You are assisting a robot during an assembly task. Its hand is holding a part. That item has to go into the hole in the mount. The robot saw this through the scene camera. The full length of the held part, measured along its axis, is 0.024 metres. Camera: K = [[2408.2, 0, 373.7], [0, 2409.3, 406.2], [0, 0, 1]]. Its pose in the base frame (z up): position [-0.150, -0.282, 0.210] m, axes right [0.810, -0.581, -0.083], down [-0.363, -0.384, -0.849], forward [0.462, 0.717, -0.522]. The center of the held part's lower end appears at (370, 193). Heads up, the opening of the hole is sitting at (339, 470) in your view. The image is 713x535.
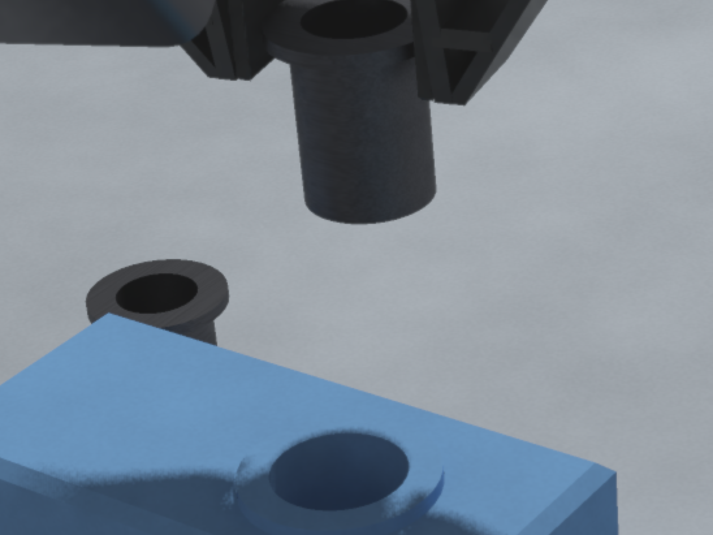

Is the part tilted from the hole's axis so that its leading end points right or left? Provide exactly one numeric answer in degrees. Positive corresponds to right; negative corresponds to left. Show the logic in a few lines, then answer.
Leading end at (370, 193)
20 mm back along its center line: (357, 50)
If it were straight, that would be at (357, 50)
The difference has a component of 0.0 px right
At about 7.98 px/mm, that's 0.0 / 7.98 = 0.0 mm
Its back end leans asin(0.0 / 20) = 0° that way
=> 0

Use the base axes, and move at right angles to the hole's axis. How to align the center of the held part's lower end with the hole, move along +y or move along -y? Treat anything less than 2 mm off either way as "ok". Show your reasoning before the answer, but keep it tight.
Move right ≈ -7.7 mm, along [0.84, -0.54, 0.00]
Move farther from the camera ≈ -15.5 mm, along [0.54, 0.84, 0.00]
y: -7.7 × -0.54 + -15.5 × 0.84 = -8.9 mm
=> -y

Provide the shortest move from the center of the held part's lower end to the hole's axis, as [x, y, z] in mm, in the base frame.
[-14.8, -9.0, 0.0]

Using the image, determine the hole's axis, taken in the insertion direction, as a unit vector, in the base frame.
[0.00, 0.00, -1.00]

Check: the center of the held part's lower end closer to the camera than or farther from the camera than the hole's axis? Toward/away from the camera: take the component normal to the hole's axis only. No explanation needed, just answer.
Farther

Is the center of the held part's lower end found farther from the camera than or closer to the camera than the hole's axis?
Farther
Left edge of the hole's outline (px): (268, 478)
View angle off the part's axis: 64 deg

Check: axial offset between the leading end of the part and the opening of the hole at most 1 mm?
No
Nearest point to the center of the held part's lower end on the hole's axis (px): (315, 255)
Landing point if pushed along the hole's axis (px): (390, 403)
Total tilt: 0 deg
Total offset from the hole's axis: 17.3 mm
